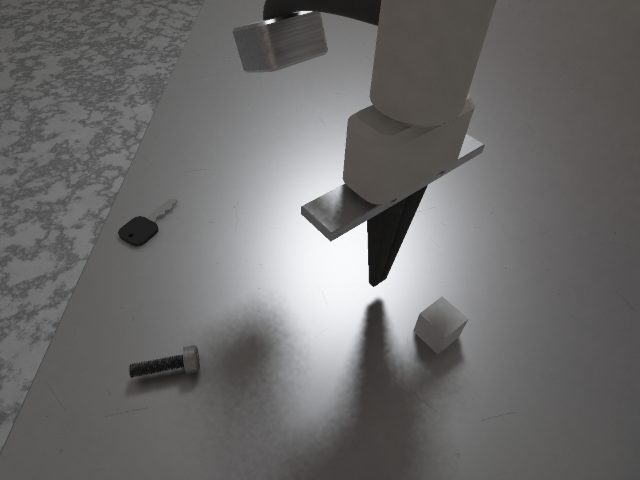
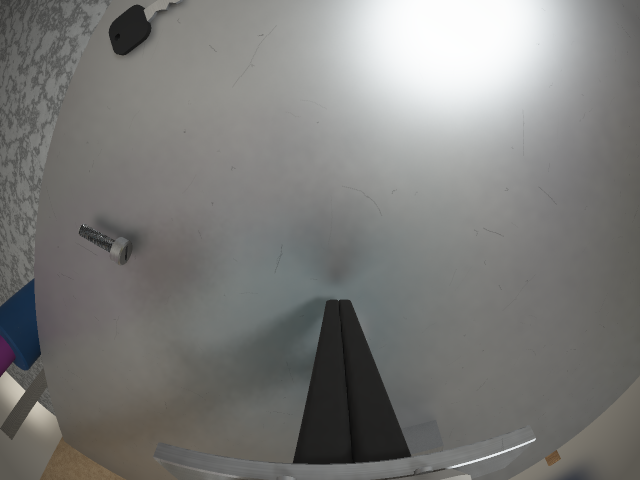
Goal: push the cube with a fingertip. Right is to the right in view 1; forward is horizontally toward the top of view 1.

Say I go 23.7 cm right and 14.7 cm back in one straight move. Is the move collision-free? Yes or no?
No
